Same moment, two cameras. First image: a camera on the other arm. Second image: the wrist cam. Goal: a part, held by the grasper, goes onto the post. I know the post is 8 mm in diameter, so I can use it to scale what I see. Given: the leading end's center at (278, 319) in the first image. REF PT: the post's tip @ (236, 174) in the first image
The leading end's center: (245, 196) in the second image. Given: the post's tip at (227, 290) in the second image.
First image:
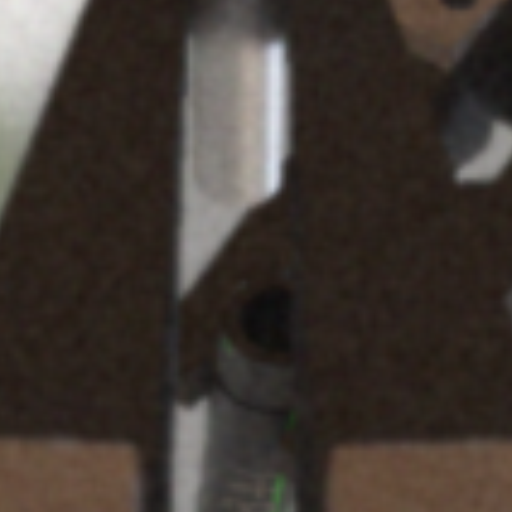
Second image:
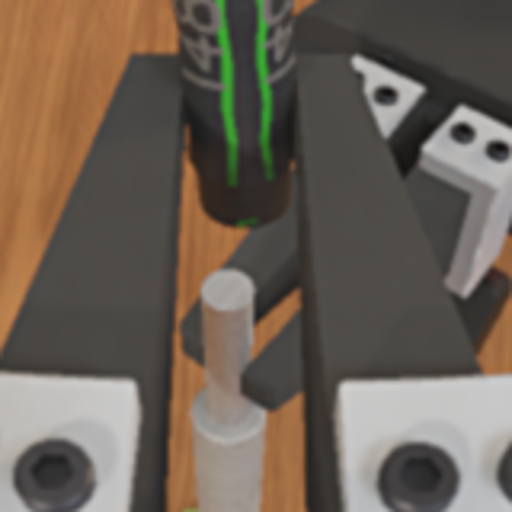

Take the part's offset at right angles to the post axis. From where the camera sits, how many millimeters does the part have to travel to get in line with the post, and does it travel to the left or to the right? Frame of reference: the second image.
2.5 mm, to the left
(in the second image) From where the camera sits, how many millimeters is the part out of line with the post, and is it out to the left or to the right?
2.5 mm, to the right
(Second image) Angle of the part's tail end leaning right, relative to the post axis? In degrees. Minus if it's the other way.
-3.1
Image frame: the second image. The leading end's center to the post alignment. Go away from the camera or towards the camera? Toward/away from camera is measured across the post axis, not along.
Away
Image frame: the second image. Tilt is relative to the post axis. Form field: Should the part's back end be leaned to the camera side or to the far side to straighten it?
The back end should be leaned 2.4° to the camera side.
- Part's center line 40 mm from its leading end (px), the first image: (248, 491)
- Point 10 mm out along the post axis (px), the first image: (236, 241)
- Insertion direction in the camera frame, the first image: [0.00, -0.78, -0.63]
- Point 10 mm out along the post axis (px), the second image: (227, 249)
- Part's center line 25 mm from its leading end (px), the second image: (235, 37)
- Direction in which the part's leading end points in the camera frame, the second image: [0.06, 0.81, 0.59]
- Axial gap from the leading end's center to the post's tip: 25.8 mm
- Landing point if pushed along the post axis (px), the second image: (243, 312)
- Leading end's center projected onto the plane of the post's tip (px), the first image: (285, 161)
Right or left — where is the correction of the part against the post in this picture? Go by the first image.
Left
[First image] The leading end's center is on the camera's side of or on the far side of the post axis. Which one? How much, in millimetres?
Far side, 1.8 mm
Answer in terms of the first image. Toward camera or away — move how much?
1.8 mm toward the camera.
